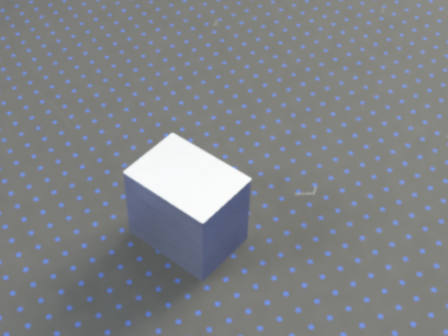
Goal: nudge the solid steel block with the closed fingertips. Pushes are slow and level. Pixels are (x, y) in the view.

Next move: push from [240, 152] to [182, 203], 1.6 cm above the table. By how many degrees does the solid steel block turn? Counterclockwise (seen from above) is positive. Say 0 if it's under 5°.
22
